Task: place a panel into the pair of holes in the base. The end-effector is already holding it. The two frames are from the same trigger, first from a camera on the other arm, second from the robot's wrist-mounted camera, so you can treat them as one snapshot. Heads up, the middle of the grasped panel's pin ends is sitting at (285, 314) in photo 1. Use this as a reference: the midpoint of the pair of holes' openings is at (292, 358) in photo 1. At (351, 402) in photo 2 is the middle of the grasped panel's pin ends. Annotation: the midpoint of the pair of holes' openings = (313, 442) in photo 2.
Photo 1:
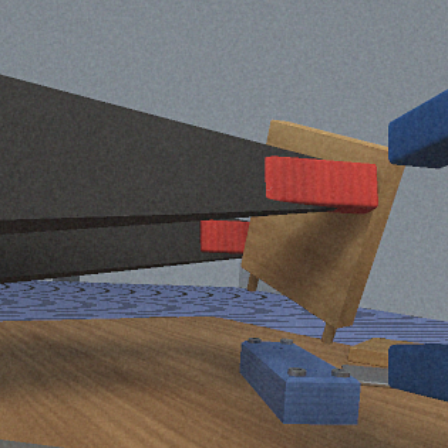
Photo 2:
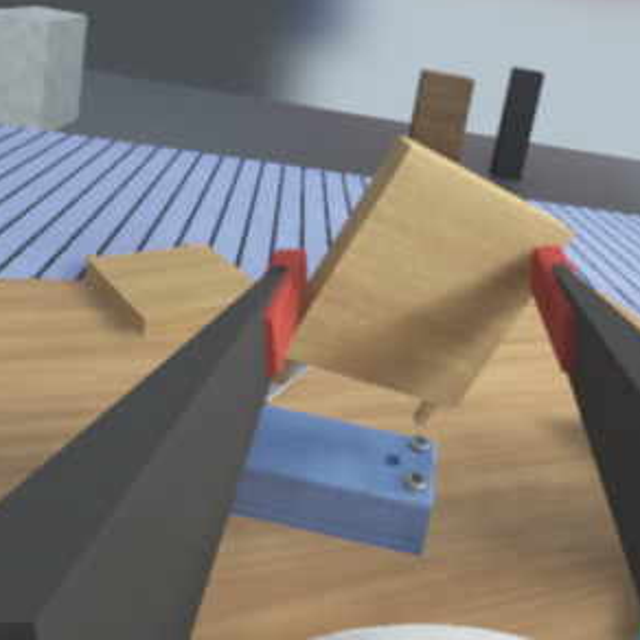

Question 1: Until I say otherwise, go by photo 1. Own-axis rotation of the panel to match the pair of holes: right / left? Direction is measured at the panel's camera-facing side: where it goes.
Left
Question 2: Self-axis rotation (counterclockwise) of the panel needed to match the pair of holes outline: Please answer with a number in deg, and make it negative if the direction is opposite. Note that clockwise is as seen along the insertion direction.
-27
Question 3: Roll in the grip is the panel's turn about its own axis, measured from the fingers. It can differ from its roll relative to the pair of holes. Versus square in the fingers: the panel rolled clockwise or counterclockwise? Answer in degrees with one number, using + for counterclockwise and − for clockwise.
24
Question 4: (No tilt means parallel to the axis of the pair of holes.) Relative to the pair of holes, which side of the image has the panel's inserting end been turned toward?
Left
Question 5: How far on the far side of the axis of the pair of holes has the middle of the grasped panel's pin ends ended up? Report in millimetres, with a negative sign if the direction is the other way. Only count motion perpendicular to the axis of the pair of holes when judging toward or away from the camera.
-11
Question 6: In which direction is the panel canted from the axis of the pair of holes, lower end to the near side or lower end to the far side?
Far side
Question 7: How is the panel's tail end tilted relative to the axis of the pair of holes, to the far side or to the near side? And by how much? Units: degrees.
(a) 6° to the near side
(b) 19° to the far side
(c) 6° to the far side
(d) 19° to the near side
d
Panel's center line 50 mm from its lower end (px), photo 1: (317, 191)
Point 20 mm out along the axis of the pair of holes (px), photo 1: (295, 311)
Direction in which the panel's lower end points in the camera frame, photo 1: [-0.16, 0.89, 0.43]
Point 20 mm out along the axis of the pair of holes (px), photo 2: (324, 379)
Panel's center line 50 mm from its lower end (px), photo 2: (451, 250)
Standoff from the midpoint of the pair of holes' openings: 20 mm
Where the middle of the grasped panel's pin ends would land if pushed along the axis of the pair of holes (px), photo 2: (339, 465)
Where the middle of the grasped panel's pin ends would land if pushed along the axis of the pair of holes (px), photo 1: (282, 362)
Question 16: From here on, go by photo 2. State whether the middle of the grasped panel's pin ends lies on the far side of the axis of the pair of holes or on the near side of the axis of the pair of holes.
Near side
